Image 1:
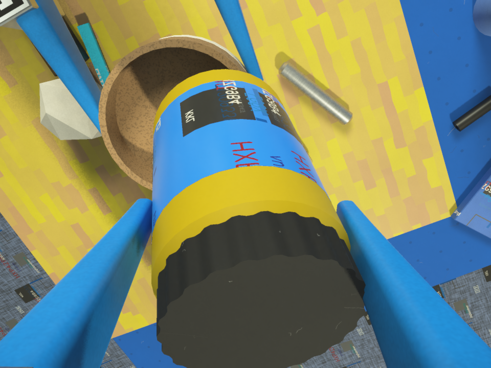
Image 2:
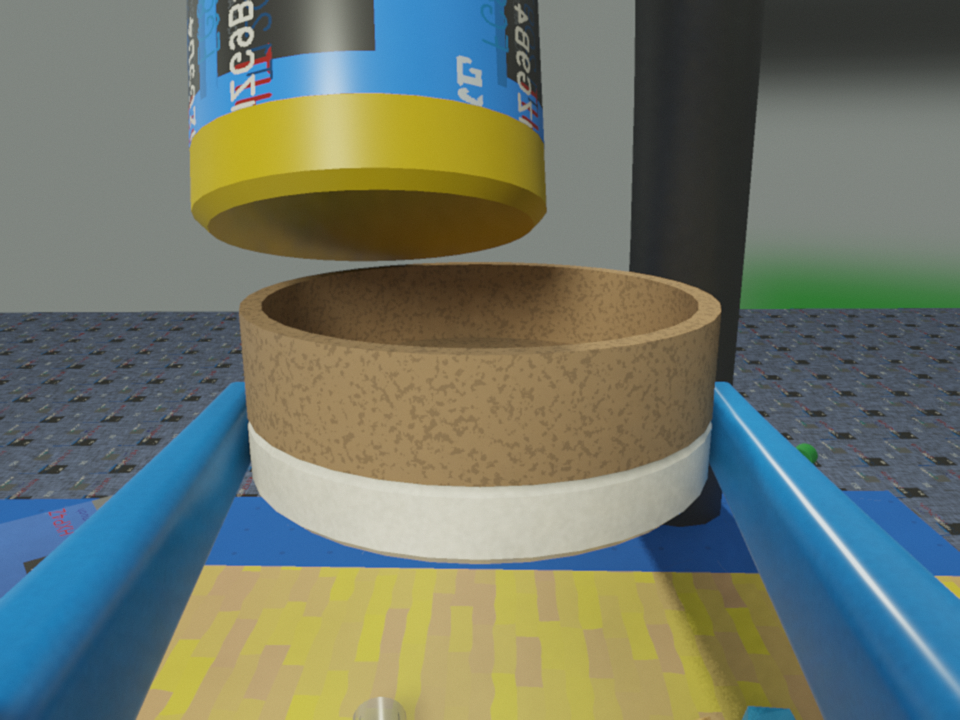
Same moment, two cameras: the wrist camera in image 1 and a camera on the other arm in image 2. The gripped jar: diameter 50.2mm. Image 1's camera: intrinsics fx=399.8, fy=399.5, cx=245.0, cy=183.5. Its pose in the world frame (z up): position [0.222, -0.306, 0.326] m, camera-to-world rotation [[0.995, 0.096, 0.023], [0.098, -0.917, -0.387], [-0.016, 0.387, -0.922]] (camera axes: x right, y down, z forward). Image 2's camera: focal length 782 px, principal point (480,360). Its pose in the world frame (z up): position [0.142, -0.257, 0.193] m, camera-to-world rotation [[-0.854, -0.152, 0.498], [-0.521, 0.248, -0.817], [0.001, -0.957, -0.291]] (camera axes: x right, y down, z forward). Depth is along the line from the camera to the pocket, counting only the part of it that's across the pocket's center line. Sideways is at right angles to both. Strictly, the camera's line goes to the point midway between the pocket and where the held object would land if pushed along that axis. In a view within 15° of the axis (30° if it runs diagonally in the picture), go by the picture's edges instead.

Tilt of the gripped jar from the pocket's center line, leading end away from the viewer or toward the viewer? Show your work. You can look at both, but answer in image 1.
Leading end at (220,129)
50 mm back along its center line: (241,221)
If it were straight, that would be at (209,183)
The difference has a component of 29.0 px away from the viewer
At about 3.25 px/mm, that's 29.0 / 3.25 = 8.9 mm
Its back end leans asin(8.9 / 50) = 10° that way, so its leading end points toward the viewer
Answer: toward
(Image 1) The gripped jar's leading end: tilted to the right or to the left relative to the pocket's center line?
left
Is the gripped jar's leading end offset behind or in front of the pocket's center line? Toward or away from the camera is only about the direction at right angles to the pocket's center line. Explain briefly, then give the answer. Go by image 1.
Image 1: leading end at (220,129), pocket at (179,124)
Image 2: leading end at (375,232), pocket at (479,295)
Let g be the gap along the axis, d the offset away from image 1's camera, and s the offset to the right in image 1
s ≈ 15.4 mm
In image 1 it looks -6.1 mm out along the axis: 0.31 g + 0.94 d - 0.14 s = -6.1
In image 2 it looks 9.1 mm out along the axis: 0.98 g + 0.12 d + 0.14 s = 9.1
Solving: g = 7.9 mm, d = -6.8 mm
Answer: in front
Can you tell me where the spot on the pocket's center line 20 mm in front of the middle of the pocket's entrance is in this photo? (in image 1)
(171,140)
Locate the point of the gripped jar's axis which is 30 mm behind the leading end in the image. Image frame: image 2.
(368,31)
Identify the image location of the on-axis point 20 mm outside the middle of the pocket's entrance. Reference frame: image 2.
(479,146)
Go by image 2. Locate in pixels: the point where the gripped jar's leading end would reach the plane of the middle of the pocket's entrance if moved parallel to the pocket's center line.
(376,286)
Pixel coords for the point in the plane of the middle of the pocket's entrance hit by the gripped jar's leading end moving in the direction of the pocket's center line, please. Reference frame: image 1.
(221,124)
